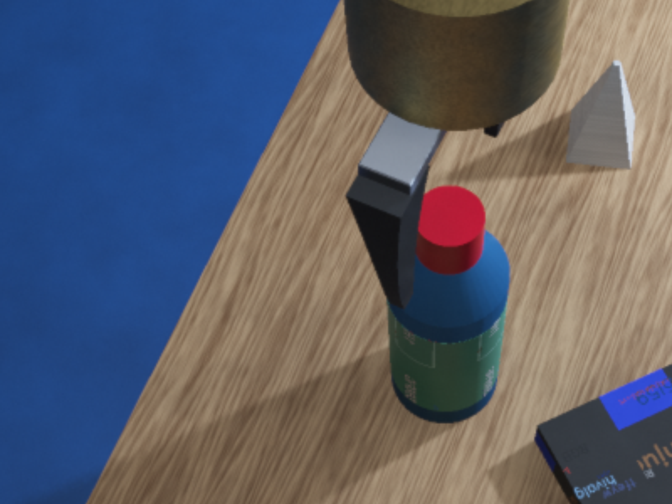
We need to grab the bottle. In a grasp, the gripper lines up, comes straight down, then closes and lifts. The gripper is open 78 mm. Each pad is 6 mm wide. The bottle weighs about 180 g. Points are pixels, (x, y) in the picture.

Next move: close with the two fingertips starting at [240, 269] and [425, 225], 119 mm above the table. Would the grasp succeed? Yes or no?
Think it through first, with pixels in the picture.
Way in: a finger hits the bottle at [440, 190].
Answer: No
